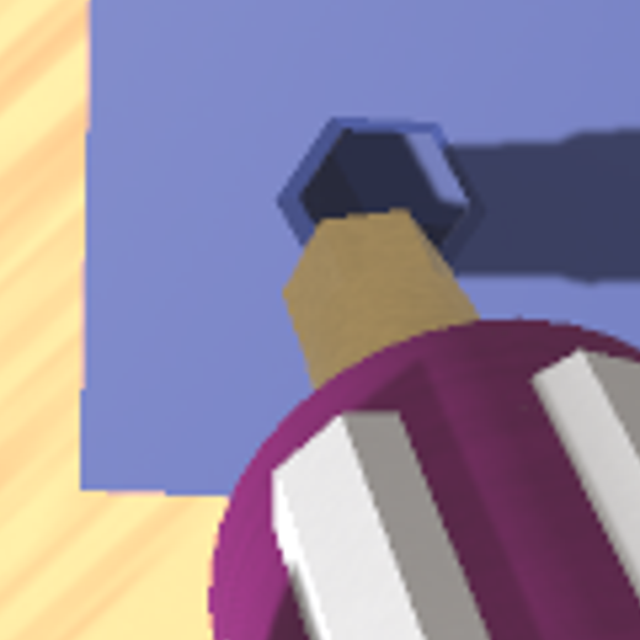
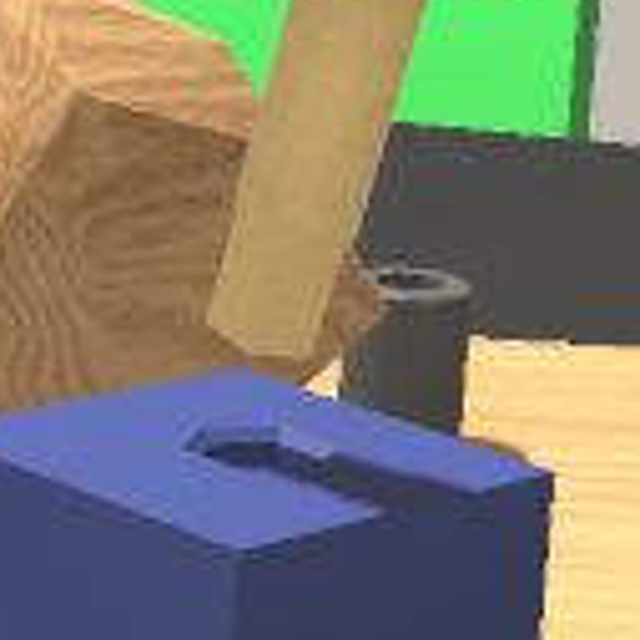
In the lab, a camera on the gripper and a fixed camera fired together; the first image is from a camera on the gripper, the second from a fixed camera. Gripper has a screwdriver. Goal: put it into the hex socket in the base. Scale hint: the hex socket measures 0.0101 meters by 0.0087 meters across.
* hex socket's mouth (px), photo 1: (381,206)
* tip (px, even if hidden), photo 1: (365,277)
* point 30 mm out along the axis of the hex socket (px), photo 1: (274,367)
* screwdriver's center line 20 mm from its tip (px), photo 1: (425,420)
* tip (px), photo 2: (263,331)
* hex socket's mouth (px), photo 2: (261,447)
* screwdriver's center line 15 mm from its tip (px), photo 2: (313,156)
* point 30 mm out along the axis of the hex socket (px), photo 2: (290,50)
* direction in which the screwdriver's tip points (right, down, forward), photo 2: [-0.25, 0.88, 0.41]
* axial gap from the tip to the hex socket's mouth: 9 mm
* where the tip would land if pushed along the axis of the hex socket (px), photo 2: (254,453)
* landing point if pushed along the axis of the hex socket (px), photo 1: (394,232)

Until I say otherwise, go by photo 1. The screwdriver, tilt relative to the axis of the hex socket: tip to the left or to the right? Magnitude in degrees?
19 deg left

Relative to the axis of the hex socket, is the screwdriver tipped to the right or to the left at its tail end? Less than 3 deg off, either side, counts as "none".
right

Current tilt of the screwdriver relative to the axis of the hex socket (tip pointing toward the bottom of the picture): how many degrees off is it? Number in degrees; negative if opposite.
-6

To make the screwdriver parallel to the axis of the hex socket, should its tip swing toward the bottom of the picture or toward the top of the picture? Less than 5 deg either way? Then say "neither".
down

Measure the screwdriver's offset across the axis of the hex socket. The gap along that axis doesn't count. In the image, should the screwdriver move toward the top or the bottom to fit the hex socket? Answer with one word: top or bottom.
top

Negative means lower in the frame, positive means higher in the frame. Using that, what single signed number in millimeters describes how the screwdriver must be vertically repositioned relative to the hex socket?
+2 mm

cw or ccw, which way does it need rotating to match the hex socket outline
cw

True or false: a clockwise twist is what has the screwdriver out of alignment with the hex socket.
False
